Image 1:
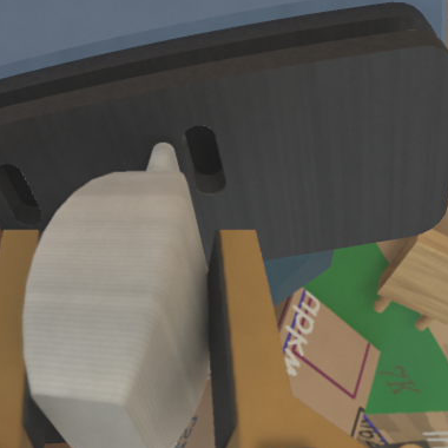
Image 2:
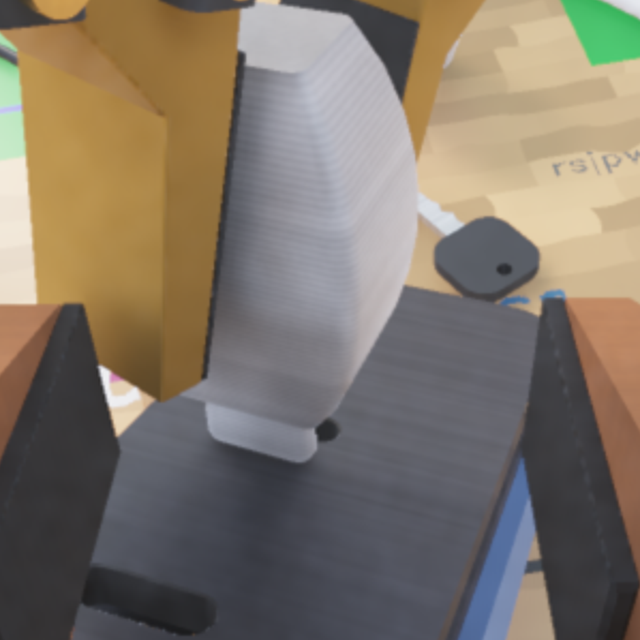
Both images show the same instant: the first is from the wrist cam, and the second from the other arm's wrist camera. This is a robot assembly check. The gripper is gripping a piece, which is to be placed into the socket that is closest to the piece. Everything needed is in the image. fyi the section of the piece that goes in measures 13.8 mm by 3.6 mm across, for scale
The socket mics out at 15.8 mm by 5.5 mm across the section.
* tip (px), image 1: [170, 171]
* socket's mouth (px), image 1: [204, 162]
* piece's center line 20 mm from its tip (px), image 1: [146, 258]
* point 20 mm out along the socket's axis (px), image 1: [211, 246]
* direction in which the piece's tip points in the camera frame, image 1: [0.23, -0.74, 0.63]
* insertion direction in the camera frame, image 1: [0.03, -0.72, 0.69]
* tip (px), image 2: [261, 441]
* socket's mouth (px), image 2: [280, 419]
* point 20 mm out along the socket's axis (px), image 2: [284, 273]
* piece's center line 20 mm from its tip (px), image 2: [249, 309]
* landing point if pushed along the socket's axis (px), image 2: [261, 445]
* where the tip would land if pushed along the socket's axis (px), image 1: [170, 169]
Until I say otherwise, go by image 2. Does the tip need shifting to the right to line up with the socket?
yes
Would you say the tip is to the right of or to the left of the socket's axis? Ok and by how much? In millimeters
2.2 mm left
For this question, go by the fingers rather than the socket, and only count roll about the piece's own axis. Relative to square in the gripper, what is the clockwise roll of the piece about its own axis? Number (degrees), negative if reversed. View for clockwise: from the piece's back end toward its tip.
-14.2
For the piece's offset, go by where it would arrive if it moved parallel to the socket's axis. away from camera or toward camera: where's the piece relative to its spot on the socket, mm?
toward camera, 5.9 mm
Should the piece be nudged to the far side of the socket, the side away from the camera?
Yes
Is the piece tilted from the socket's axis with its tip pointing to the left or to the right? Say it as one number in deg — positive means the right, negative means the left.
4.2
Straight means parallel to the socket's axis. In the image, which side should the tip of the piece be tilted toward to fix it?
Left
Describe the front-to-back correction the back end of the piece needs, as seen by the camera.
Leaning away from the camera
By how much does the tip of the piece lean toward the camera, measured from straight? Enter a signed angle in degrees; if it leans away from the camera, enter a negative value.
-10.9°
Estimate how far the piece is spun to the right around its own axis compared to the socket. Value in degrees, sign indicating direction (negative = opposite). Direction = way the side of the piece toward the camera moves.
-1.5
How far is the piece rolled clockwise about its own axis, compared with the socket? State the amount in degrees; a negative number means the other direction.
1.5
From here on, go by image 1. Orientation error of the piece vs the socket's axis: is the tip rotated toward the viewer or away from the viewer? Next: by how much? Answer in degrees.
2.2° toward
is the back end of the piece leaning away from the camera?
yes
